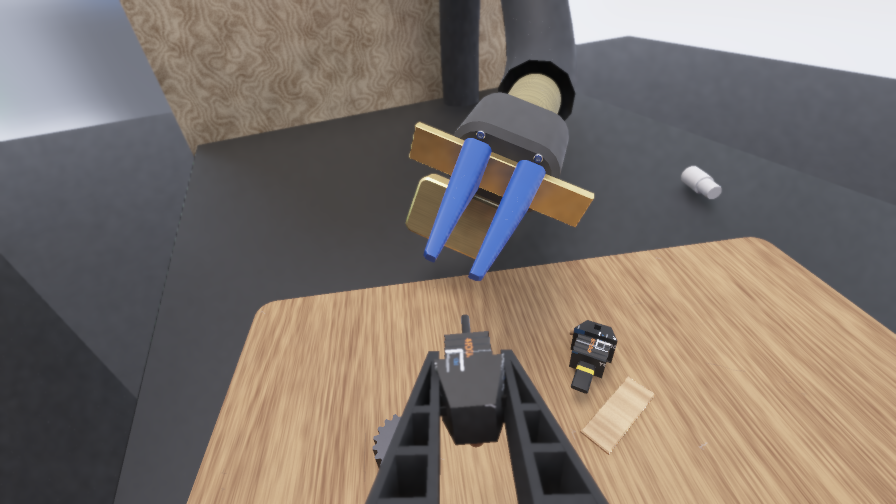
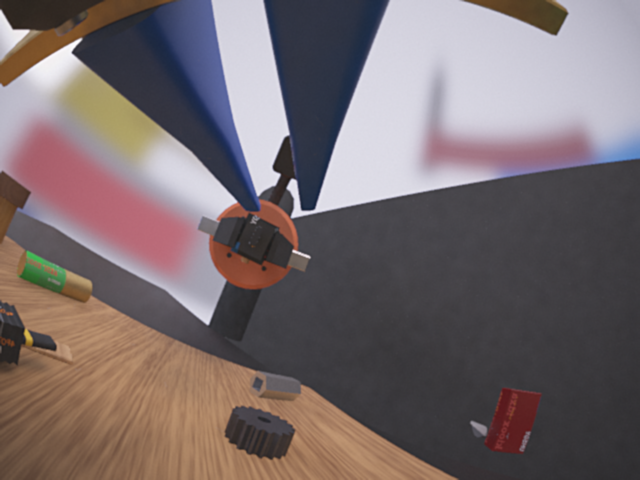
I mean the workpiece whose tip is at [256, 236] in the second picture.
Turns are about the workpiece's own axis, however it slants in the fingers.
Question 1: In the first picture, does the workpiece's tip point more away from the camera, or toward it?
away
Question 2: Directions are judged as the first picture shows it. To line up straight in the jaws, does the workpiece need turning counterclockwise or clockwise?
clockwise
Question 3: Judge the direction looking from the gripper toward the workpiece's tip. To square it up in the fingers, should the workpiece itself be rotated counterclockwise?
no
